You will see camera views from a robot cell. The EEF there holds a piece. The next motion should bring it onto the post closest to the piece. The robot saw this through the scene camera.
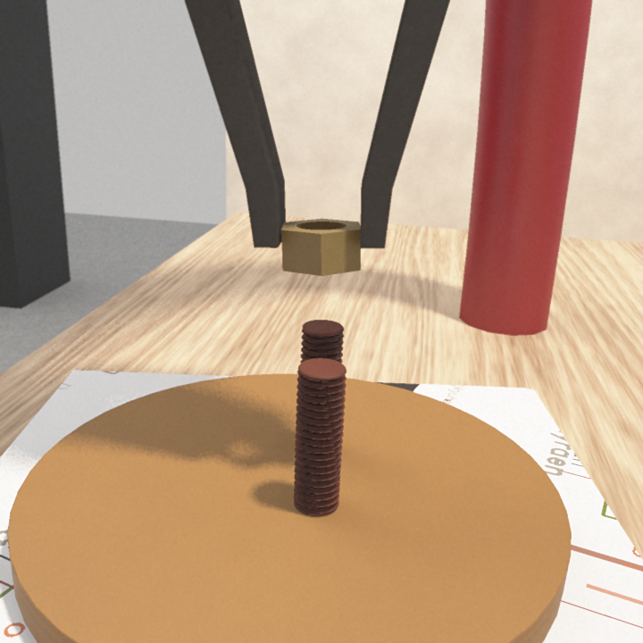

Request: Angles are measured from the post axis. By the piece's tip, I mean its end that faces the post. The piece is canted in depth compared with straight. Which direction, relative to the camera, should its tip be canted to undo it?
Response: Away from the camera
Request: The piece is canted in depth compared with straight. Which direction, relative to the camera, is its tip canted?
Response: Toward the camera
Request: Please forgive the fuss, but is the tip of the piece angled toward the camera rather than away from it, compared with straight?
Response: Yes
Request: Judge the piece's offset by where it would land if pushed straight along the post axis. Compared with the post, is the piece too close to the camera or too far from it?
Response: Too close
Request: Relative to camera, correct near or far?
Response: Far
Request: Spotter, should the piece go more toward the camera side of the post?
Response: No
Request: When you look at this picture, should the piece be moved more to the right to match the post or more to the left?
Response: right
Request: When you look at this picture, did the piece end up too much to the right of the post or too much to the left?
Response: left
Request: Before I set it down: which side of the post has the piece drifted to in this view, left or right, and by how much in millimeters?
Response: Left, 1 millimeter
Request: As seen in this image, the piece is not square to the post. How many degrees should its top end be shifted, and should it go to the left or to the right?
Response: 3 degrees, to the right
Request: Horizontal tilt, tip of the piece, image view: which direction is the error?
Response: Right
